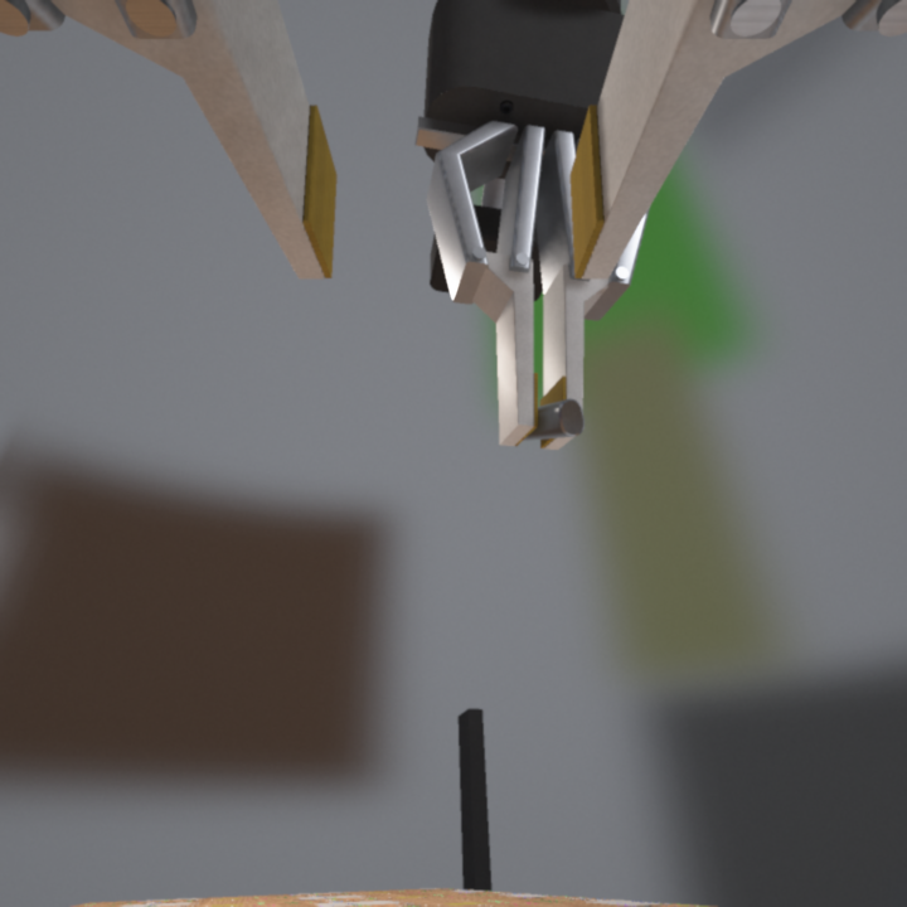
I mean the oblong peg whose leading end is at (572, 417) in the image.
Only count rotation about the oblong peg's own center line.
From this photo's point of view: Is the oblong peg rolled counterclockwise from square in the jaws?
yes

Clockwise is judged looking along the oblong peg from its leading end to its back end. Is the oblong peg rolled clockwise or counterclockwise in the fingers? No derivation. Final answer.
counterclockwise

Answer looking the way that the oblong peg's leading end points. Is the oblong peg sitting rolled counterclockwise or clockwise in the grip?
clockwise
